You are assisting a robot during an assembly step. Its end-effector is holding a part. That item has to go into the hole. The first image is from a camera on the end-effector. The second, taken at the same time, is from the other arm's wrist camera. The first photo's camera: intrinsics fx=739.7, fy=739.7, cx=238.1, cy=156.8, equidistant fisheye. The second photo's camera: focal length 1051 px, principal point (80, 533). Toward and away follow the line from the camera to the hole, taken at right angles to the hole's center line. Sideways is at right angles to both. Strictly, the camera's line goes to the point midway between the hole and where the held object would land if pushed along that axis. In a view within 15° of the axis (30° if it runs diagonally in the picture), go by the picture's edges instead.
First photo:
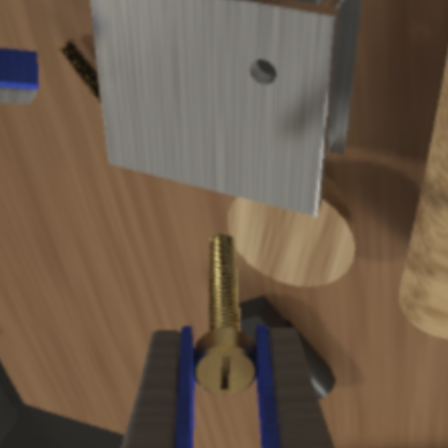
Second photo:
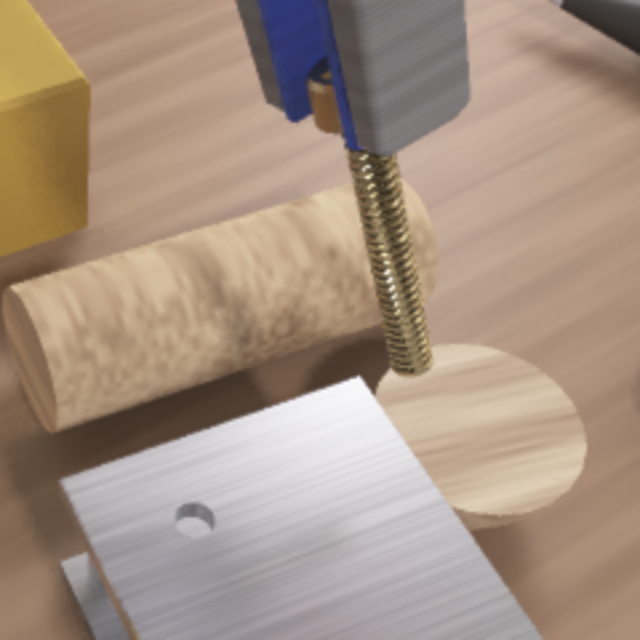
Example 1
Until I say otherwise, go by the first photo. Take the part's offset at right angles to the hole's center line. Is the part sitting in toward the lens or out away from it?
out
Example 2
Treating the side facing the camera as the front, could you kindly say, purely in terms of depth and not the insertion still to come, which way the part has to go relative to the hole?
Toward the front
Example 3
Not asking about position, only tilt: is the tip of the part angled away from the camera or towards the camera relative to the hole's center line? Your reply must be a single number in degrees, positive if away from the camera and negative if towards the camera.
23
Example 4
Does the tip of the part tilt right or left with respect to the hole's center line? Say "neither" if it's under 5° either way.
left
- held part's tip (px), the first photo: (222, 243)
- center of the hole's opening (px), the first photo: (263, 72)
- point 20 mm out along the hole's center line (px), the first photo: (230, 119)
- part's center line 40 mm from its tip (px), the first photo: (224, 353)
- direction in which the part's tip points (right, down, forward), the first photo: [-0.03, -0.40, 0.92]
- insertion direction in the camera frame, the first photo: [0.36, -0.57, 0.74]
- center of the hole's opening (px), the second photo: (194, 519)
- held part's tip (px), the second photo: (412, 365)
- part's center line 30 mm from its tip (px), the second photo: (376, 180)
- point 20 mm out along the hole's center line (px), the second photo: (209, 445)
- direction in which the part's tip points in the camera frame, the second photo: [0.36, 0.67, 0.65]
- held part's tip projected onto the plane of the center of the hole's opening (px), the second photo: (372, 458)
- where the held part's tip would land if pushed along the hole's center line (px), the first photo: (257, 181)
